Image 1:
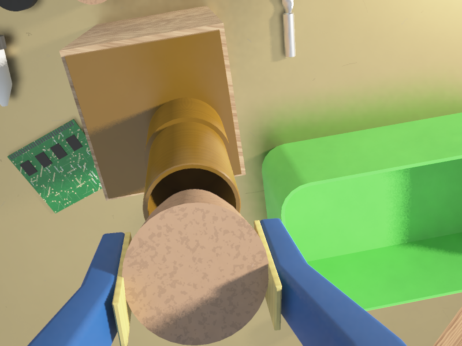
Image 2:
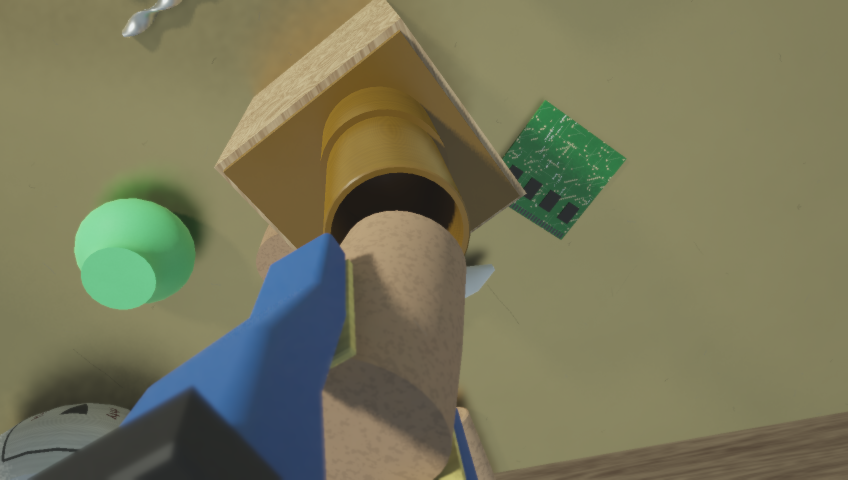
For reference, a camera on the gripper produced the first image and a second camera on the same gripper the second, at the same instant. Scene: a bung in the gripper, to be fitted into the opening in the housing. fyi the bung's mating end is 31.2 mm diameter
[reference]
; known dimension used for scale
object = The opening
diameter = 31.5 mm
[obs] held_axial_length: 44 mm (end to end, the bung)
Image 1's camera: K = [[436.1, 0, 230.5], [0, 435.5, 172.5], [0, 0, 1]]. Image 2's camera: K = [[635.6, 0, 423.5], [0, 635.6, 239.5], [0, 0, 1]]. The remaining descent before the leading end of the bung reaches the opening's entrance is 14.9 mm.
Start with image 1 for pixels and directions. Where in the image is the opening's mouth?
(192, 208)
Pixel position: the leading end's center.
(194, 230)
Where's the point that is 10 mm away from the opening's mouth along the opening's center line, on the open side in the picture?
(193, 222)
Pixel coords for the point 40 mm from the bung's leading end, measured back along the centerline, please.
(196, 269)
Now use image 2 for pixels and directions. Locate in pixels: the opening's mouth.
(397, 236)
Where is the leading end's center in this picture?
(403, 264)
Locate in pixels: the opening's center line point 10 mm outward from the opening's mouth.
(401, 254)
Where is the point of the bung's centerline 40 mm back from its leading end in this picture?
(355, 409)
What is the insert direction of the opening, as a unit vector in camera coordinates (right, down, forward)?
[-0.12, -0.42, 0.90]
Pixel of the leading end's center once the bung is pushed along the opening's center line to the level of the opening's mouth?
(397, 236)
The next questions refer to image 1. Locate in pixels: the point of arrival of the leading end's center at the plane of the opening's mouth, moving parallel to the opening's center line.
(192, 208)
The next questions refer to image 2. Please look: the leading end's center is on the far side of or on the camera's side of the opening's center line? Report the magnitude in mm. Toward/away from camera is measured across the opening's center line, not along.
0.0 mm
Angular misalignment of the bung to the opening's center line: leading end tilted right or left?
right
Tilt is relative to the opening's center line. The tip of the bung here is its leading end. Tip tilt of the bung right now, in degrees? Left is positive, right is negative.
-18°
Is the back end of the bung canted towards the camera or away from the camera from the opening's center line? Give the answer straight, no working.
away
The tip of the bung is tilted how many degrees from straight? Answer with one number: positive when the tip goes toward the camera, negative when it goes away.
+7°
